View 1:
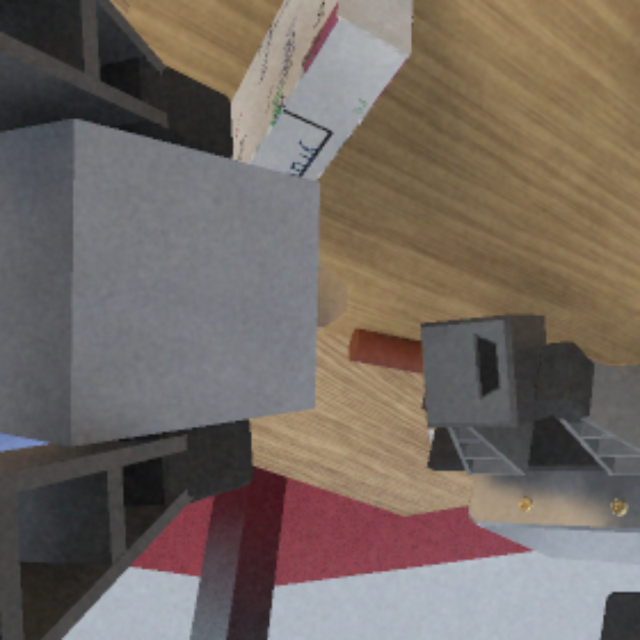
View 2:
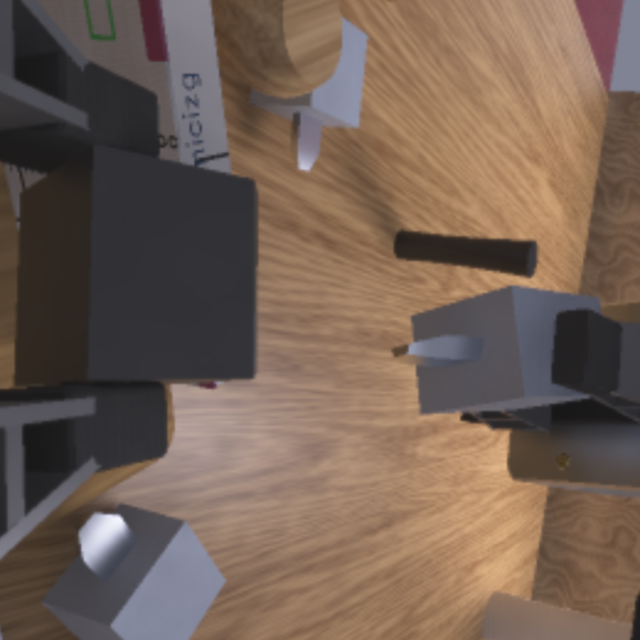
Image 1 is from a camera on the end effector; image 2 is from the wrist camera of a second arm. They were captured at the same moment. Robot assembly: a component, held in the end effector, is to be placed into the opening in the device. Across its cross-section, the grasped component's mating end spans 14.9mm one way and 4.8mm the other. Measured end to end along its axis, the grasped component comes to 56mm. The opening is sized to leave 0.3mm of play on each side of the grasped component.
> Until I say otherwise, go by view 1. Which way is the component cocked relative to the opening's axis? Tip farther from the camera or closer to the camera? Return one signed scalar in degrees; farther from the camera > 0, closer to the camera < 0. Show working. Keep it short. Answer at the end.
Tip at (342, 298)
50 mm back along its center line: (60, 285)
If it were straight, that would be at (60, 285)
The difference has a component of 0.0 px closer to the camera
At about 4.78 px/mm, that's 0.0 / 4.78 = 0.0 mm
Its rear end leans asin(0.0 / 50) = 0° that way
Answer: 0
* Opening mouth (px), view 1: (487, 366)
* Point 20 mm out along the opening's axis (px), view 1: (444, 371)
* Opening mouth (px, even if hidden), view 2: (208, 336)
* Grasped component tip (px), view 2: (400, 350)
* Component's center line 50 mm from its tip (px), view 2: (540, 356)
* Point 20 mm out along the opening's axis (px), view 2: (318, 341)
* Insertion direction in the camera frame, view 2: [-0.68, -0.05, -0.73]
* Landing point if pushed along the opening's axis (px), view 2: (162, 342)
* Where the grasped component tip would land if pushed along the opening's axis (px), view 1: (482, 305)
